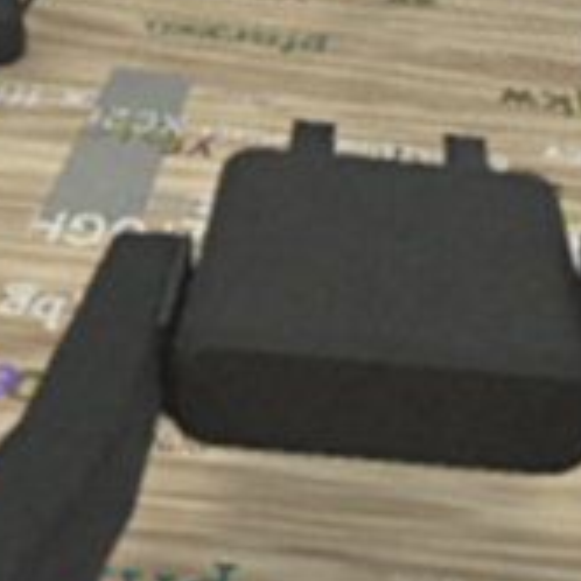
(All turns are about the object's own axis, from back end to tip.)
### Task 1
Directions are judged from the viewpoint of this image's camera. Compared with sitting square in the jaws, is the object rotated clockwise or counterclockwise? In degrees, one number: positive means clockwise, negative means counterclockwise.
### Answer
+6

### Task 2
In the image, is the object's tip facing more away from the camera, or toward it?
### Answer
Away
